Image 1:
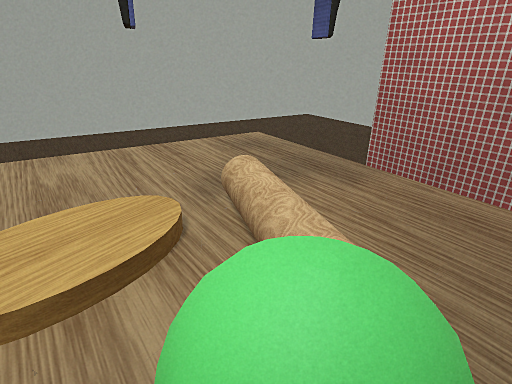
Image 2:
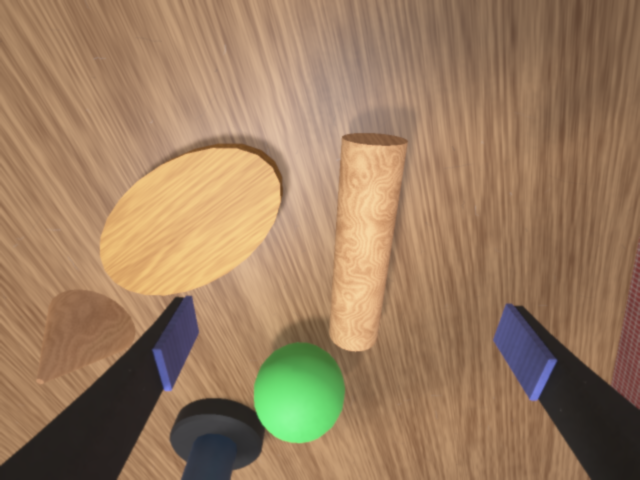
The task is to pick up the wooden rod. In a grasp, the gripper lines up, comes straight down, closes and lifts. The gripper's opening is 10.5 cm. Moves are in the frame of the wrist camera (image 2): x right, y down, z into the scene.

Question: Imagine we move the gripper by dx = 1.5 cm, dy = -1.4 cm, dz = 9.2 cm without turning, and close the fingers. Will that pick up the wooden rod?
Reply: No.

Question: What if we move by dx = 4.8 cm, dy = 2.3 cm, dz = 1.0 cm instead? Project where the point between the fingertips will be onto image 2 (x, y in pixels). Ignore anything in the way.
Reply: [473, 372]

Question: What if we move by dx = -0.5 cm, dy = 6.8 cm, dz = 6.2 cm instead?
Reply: [328, 417]
